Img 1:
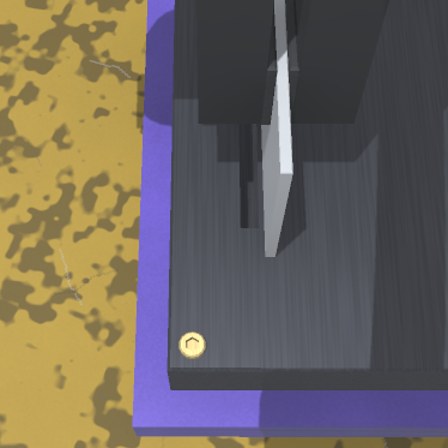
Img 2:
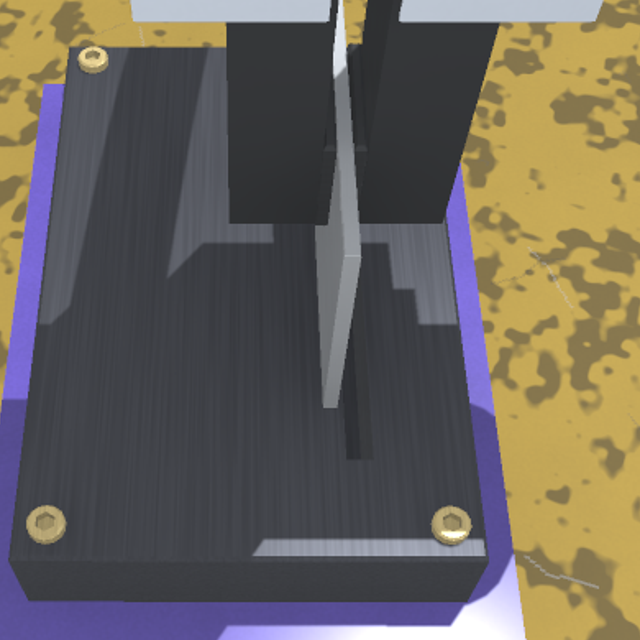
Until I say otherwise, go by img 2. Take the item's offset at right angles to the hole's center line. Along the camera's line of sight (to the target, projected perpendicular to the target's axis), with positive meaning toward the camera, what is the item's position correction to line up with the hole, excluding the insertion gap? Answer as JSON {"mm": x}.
{"mm": 7.7}
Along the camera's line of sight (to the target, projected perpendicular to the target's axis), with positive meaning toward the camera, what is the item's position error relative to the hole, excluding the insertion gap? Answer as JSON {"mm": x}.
{"mm": -7.7}
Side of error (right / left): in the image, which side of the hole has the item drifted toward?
Left
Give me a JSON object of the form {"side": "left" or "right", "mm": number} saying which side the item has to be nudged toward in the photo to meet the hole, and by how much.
{"side": "right", "mm": 5.7}
